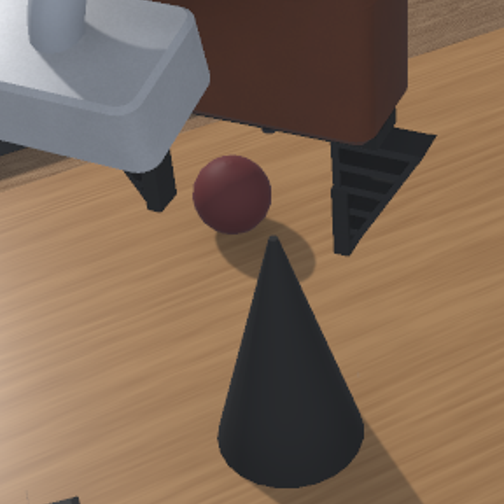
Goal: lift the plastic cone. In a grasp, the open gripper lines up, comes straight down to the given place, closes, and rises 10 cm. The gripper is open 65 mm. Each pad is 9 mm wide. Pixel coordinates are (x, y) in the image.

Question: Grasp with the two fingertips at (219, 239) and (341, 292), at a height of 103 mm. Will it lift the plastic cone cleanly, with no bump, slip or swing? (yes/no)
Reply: yes
